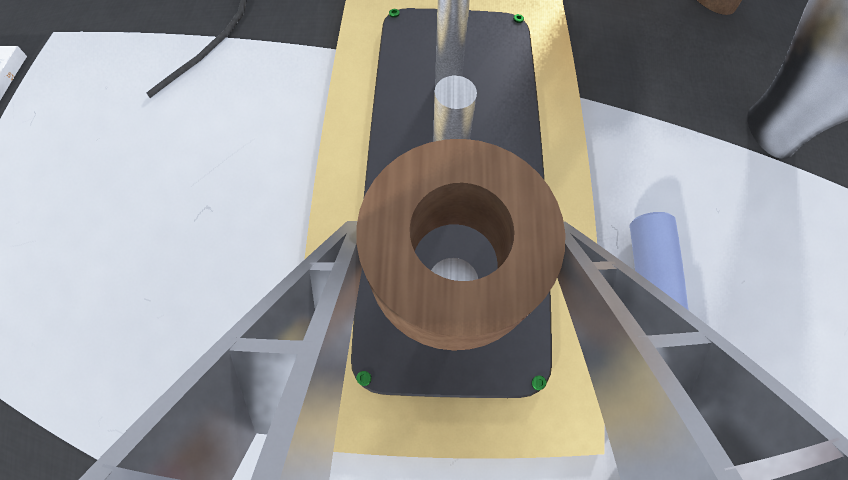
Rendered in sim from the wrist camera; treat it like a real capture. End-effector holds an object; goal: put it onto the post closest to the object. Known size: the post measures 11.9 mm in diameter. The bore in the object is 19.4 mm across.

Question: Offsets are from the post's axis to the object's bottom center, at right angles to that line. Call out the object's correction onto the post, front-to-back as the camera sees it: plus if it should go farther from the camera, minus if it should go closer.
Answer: -2.8 mm

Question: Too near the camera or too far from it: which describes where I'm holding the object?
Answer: Too far from it.
